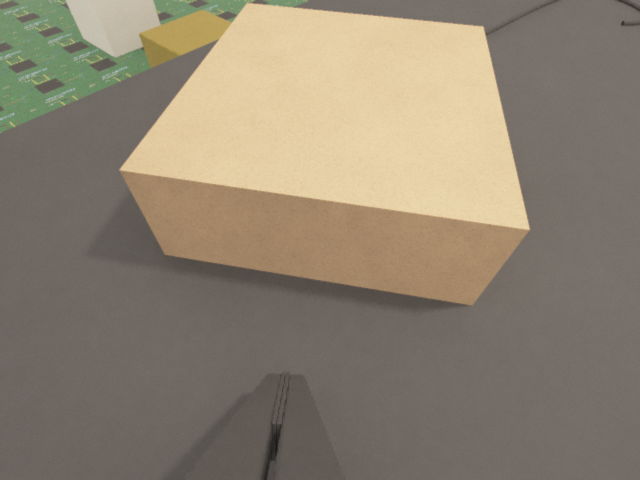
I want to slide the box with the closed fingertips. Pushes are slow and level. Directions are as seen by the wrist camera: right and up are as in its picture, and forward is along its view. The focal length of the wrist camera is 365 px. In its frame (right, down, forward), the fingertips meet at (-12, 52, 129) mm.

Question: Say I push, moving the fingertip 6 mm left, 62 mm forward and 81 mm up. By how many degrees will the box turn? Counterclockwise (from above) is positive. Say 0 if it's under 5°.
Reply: -12
